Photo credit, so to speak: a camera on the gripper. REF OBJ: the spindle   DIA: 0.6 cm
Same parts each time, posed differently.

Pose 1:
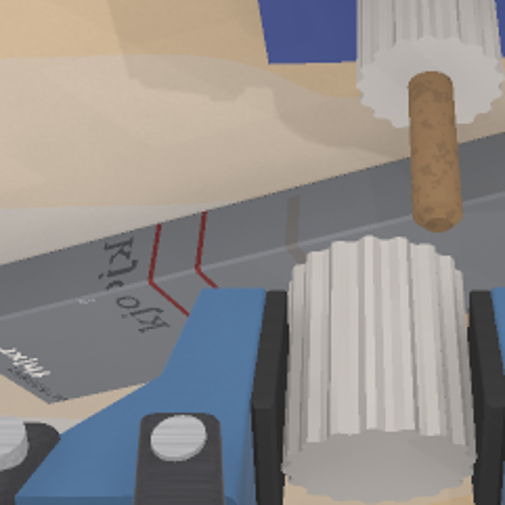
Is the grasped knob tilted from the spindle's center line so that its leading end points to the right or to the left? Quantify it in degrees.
0.7 deg left
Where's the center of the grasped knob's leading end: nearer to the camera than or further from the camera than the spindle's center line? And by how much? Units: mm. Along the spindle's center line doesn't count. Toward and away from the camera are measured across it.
0.1 mm further
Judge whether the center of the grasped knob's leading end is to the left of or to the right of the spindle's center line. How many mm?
7.5 mm left
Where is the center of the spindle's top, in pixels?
x=438, y=225
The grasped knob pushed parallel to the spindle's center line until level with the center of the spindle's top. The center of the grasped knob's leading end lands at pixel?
x=375, y=227
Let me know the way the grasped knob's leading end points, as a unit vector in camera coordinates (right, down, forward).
[-0.03, -0.73, 0.69]

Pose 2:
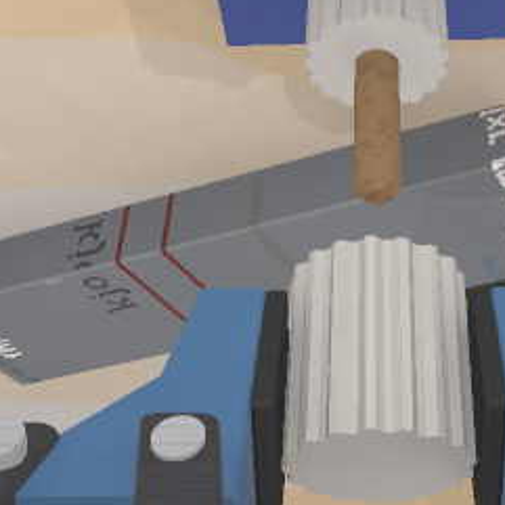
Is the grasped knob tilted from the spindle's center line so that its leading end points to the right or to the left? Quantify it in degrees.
0.0 deg
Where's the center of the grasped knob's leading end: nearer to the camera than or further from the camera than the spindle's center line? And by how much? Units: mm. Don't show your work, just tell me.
0.0 mm
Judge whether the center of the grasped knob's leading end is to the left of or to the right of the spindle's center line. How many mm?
0.0 mm
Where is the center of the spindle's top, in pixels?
x=377, y=197
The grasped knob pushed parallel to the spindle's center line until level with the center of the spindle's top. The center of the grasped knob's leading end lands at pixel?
x=377, y=197
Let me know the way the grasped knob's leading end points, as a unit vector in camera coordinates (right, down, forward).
[-0.01, -0.73, 0.69]

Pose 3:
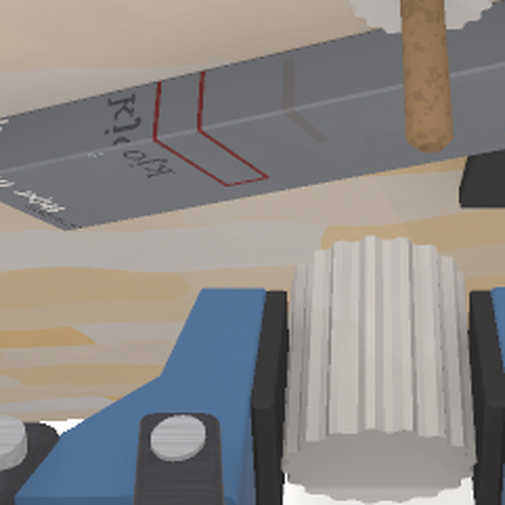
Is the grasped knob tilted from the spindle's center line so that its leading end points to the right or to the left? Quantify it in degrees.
0.7 deg right
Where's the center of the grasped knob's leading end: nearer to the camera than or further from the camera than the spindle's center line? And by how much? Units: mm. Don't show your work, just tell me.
4.0 mm nearer
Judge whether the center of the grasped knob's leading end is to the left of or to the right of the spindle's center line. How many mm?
7.0 mm left
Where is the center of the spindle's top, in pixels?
x=430, y=147
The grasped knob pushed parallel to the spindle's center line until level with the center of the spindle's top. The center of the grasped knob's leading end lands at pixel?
x=373, y=137
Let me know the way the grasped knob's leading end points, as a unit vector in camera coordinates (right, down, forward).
[-0.01, -0.73, 0.69]
